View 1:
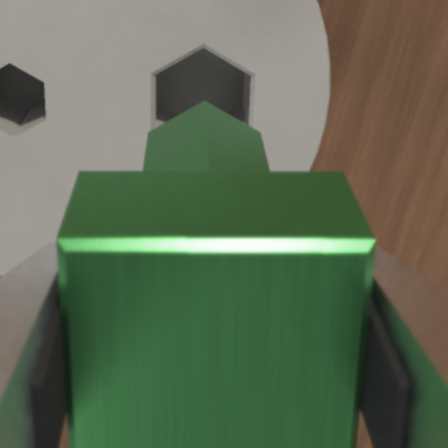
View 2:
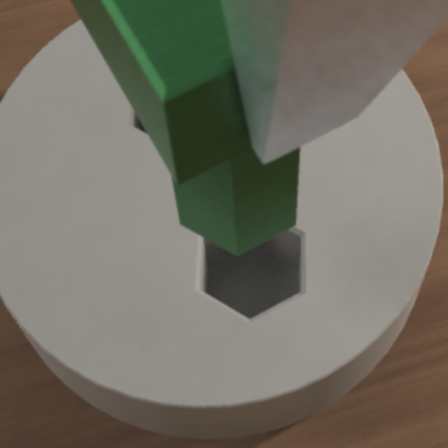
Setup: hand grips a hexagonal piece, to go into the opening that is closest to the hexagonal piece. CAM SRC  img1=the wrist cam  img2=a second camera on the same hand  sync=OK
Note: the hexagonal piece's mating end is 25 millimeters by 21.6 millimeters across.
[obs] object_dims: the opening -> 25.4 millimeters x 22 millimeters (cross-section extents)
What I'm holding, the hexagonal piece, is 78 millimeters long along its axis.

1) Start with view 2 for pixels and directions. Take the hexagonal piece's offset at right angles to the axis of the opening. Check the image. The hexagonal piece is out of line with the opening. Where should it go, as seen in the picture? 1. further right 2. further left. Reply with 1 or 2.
1
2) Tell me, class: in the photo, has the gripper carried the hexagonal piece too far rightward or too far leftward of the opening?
It has carried it too far leftward.
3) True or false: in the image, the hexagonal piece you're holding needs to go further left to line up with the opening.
False
